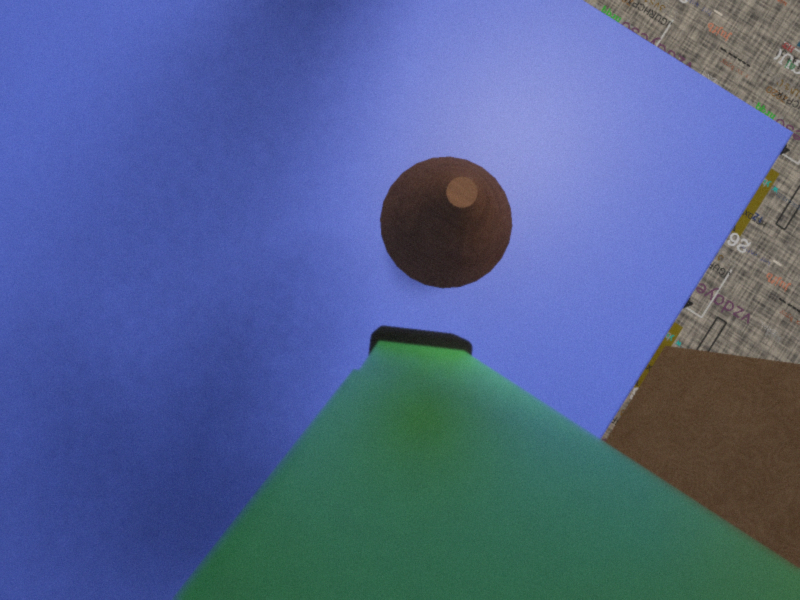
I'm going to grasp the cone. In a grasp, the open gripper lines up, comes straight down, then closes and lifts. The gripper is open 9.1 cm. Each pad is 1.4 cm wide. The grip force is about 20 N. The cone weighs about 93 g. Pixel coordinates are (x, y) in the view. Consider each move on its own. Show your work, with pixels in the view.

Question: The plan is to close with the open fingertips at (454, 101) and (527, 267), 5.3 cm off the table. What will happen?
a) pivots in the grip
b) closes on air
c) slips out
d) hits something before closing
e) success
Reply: Way in: clear.
The fingers overlap it by 0.9 cm from their tips.
They meet a corner or a slope.
That's too steep for friction to hold.
Answer: c

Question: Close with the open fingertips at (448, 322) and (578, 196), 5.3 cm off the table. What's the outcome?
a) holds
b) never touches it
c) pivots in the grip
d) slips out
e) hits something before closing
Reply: Way in: clear.
Between the pads: nothing. They close 1.7 cm to the side of it.
Answer: b
